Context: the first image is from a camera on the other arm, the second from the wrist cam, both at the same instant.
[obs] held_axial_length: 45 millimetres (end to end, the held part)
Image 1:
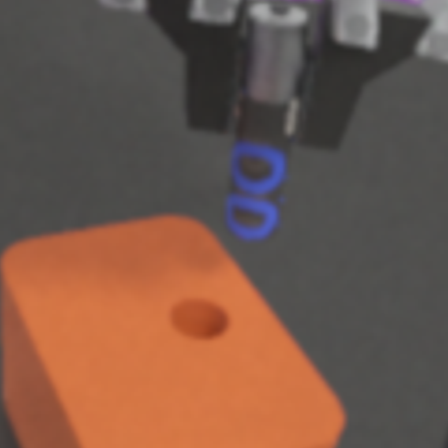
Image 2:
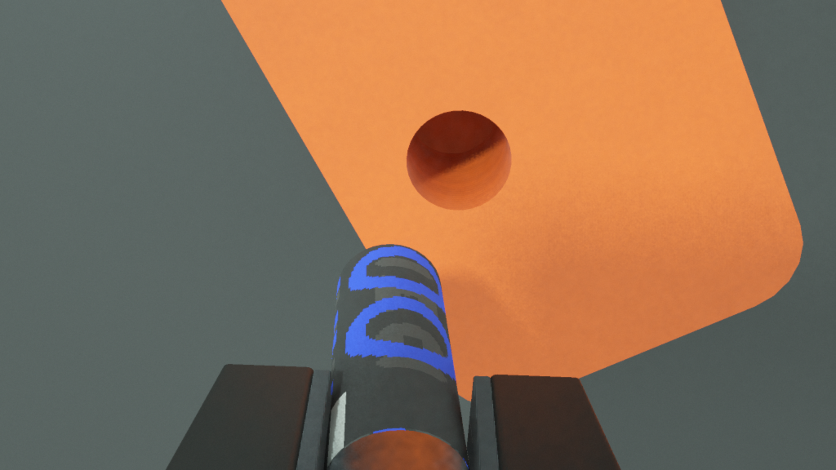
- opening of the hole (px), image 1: [199, 318]
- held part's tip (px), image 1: [251, 227]
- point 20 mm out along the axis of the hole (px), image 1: [213, 238]
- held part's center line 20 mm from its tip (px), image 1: [263, 136]
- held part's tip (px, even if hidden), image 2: [389, 288]
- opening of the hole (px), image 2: [458, 161]
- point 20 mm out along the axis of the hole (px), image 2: [466, 228]
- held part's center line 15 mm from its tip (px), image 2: [392, 372]
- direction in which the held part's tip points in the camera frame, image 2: [-0.05, -0.42, 0.91]
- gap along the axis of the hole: 18.7 mm
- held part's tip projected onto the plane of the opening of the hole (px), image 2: [394, 218]
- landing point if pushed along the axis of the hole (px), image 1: [236, 299]
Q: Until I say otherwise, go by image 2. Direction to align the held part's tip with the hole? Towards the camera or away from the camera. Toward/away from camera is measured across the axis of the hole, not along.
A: towards
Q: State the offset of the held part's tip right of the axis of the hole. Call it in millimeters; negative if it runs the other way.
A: -7.7
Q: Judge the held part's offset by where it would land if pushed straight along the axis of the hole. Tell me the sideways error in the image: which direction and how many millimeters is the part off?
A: Left, 7.7 mm
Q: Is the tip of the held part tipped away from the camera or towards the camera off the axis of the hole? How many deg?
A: 1° towards
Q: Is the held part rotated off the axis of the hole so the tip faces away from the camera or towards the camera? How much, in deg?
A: 1° towards
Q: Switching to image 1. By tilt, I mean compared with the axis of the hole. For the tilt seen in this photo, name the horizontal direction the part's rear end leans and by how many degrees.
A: Left, 3°
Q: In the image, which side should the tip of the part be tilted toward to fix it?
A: Left
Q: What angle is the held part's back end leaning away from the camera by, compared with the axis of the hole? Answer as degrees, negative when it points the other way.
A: 1
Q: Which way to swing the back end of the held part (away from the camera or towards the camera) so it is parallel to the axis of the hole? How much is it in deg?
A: 1° towards
